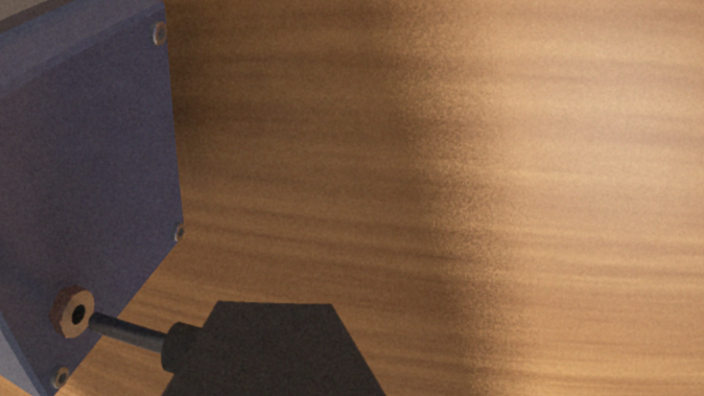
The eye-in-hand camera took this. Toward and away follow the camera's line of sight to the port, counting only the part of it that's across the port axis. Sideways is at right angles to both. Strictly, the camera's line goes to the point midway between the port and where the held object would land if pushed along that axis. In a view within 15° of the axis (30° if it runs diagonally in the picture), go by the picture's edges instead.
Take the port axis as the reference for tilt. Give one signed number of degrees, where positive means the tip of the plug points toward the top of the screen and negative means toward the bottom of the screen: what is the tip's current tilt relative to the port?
-6
